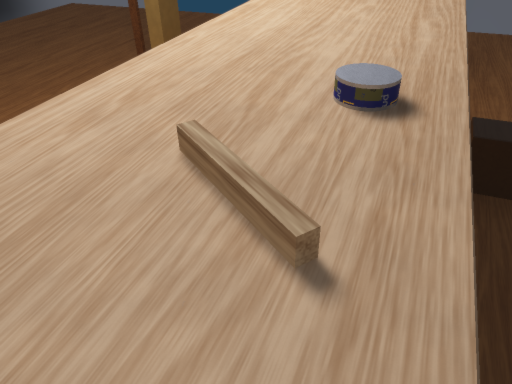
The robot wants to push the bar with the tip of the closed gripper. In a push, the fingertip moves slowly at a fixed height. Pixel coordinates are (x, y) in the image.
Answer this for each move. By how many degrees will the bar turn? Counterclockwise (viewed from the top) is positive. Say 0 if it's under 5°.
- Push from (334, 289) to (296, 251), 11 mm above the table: 0
